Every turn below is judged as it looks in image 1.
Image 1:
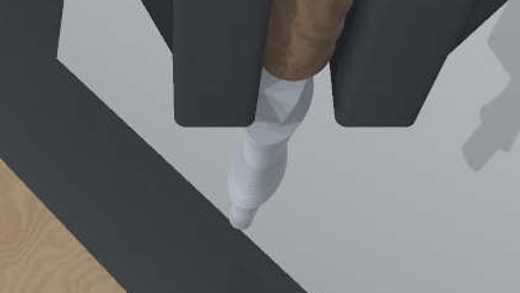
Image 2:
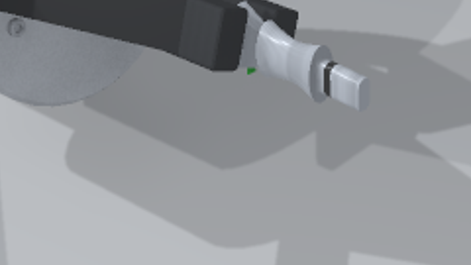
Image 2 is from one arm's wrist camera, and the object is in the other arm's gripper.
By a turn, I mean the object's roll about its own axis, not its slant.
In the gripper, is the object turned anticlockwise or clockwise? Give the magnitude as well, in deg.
clockwise, 22 degrees
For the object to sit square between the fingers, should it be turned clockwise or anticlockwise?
anticlockwise
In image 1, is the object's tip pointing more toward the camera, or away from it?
away
